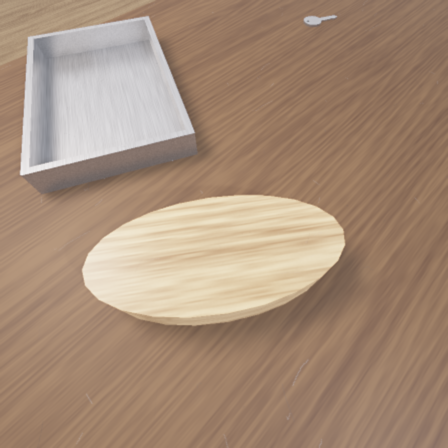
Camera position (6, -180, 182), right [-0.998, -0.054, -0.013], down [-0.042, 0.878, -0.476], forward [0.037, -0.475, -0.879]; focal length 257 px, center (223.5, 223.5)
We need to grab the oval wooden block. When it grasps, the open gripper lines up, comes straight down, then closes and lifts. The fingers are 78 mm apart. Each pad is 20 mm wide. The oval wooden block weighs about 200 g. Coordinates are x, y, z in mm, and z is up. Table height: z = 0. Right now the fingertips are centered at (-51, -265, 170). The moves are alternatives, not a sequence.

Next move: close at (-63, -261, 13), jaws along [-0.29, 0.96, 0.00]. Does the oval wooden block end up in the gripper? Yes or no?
No

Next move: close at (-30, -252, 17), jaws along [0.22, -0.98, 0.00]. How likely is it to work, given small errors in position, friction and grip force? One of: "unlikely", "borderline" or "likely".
likely
